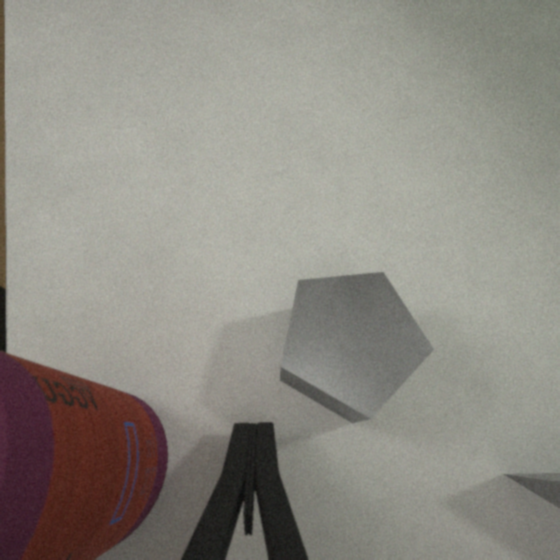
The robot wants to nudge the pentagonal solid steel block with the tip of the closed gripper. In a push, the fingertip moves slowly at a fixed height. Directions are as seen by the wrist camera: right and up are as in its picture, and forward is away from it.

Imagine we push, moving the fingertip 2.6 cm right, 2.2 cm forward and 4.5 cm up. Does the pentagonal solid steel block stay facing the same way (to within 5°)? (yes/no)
no

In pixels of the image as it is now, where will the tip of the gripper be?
[309, 323]

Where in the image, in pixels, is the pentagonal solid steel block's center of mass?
[345, 344]
